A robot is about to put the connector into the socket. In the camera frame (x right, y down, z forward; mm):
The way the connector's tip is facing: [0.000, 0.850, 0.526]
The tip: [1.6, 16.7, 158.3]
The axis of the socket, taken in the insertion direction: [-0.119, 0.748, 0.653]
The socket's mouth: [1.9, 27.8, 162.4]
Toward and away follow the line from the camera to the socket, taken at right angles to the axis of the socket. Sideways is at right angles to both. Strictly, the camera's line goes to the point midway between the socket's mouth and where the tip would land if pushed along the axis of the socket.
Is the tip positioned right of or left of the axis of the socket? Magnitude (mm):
2.2 mm left
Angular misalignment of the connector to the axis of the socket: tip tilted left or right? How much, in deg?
8.1° right
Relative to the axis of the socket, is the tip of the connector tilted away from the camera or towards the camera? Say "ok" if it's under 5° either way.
Towards
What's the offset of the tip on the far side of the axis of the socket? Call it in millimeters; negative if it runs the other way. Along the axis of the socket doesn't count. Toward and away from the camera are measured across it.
3.9
